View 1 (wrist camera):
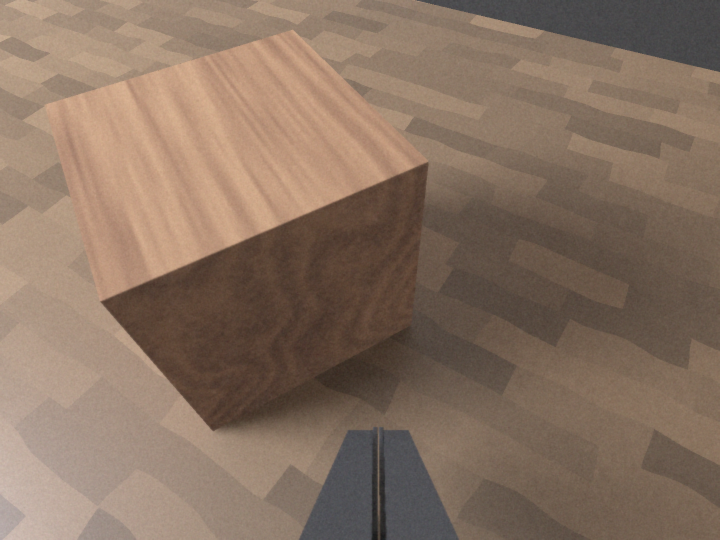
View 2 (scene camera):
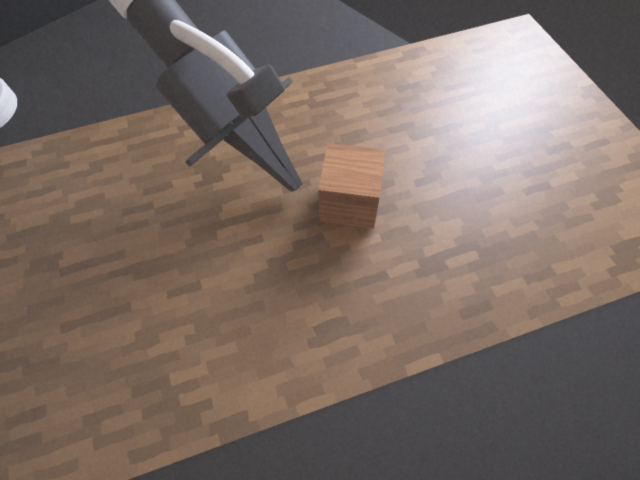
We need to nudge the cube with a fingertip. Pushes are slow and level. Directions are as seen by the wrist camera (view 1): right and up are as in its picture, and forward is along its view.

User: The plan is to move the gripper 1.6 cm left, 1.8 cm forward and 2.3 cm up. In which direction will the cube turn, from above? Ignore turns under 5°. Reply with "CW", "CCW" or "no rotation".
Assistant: no rotation

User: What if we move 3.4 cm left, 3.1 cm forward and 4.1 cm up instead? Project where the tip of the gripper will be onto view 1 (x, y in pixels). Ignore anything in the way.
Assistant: (238, 242)

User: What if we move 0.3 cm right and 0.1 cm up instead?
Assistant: (395, 448)
